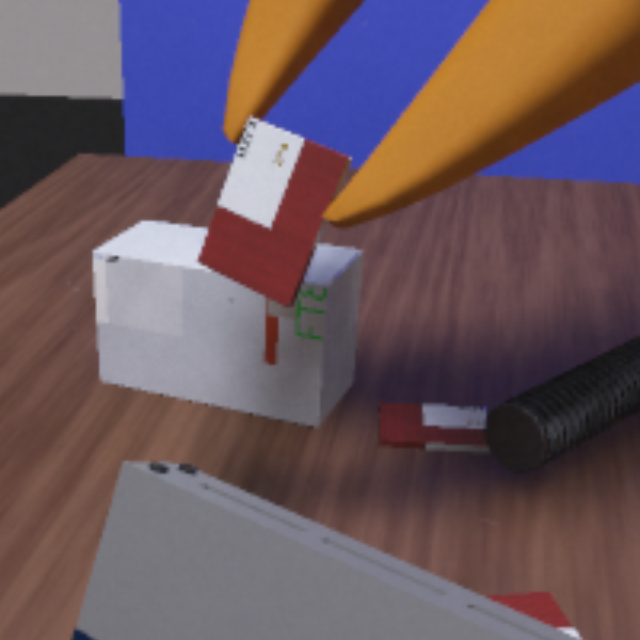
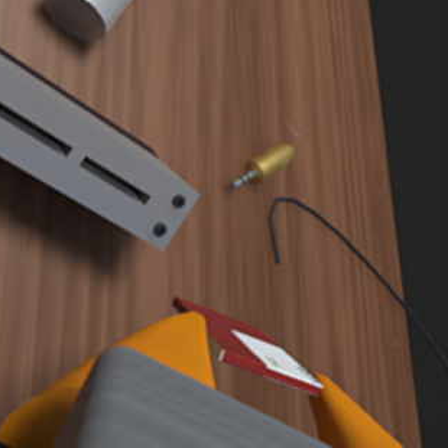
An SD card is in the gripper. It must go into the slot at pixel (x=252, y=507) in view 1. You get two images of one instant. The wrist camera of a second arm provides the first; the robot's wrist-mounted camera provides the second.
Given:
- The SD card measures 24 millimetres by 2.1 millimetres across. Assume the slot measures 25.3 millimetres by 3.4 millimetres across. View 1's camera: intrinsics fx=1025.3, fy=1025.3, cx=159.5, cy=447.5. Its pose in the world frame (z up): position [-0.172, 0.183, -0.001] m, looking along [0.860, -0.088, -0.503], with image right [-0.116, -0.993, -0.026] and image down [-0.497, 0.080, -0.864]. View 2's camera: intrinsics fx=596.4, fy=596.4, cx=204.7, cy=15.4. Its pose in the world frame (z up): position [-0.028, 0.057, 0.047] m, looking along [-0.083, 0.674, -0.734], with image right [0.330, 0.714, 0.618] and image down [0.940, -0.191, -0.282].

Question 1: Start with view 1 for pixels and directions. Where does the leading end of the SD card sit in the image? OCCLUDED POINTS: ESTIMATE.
(243, 284)
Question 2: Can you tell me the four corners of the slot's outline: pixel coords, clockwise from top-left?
(199, 485), (208, 485), (309, 530), (300, 531)
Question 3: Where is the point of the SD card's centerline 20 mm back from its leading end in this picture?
(278, 194)
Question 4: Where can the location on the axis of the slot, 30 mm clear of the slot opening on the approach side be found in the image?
(297, 362)
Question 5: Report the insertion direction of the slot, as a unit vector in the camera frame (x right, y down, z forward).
[-0.27, 0.95, 0.17]
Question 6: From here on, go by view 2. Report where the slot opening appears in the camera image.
(116, 181)
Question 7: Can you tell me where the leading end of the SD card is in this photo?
(214, 316)
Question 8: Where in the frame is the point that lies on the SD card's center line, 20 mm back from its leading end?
(247, 349)
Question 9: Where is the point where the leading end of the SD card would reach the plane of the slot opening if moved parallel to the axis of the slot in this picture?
(158, 244)
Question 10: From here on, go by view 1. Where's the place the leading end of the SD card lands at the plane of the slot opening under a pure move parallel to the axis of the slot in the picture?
(189, 467)
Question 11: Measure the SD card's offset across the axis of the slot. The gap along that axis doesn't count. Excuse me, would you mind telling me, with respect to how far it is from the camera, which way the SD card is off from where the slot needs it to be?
Too far from the camera
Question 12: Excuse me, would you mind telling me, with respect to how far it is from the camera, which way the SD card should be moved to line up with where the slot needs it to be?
Nearer the camera
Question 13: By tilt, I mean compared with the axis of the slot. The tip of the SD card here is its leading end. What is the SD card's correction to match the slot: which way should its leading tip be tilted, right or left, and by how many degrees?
Right, 5 degrees
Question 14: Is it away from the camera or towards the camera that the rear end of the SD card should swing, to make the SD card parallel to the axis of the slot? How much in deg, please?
away, 11°
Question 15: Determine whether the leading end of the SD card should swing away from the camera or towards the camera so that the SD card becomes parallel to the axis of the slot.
towards
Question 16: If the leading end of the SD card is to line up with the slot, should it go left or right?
right
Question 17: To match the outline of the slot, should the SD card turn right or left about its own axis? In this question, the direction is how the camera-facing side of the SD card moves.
left
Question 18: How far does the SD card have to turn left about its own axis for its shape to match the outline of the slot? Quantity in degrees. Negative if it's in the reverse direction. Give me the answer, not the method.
8
